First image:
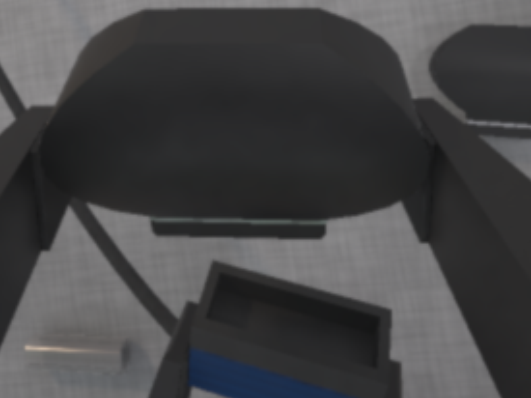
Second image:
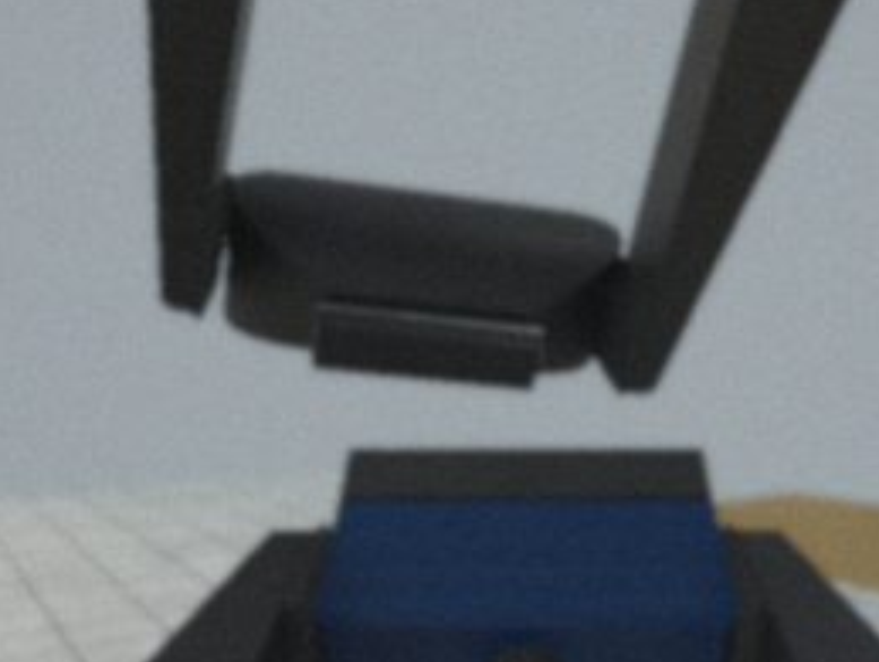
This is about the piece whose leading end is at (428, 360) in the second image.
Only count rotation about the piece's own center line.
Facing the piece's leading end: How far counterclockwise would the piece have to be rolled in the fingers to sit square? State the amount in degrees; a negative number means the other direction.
-4

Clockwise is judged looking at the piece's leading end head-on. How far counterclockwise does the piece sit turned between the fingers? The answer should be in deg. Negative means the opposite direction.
4

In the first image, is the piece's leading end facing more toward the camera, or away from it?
Away

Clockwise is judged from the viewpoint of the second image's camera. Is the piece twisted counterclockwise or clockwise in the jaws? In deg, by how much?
4° counterclockwise

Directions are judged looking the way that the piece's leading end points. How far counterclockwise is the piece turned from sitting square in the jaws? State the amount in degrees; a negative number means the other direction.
-4
